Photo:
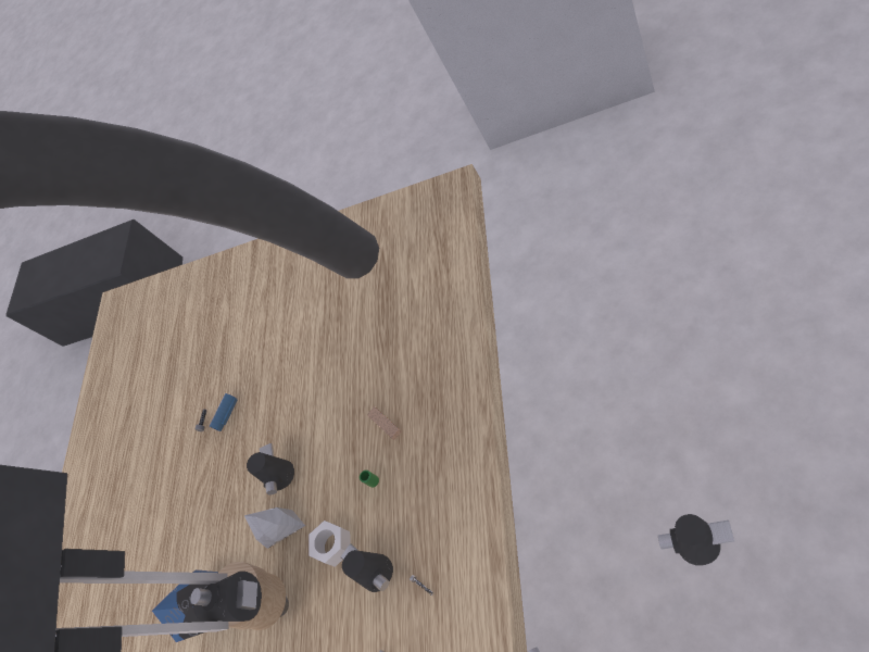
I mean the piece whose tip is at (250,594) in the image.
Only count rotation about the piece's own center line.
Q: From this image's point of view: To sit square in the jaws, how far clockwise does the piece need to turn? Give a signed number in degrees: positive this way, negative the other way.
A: -8
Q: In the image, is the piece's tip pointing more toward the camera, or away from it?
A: Toward
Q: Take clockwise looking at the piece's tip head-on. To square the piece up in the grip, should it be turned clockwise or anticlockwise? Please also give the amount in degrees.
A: Anticlockwise, 8°
